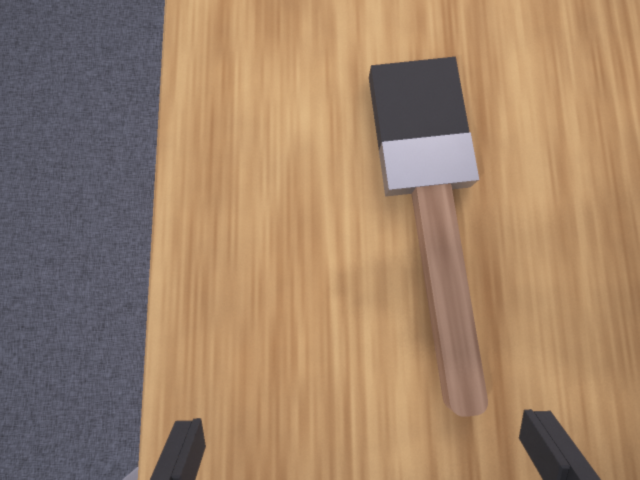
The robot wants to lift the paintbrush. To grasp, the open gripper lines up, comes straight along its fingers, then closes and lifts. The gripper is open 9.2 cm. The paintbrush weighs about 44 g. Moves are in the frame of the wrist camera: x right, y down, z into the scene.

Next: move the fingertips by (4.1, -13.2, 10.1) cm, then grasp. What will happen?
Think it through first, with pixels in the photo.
Open fingertips: (333, 100) and (503, 94)
Their height above the table: 1.0 cm
Way in: clear.
The fingers overlap it by 0.6 cm from their tips.
Width at the pads: 4.7 cm
Once gripped, the pads press on it about 5° from head-on.
Weight: about 44 g
Center of mass: (431, 191)
The pads can hold that.
Answer: It's held firmly, and lifts cleanly.
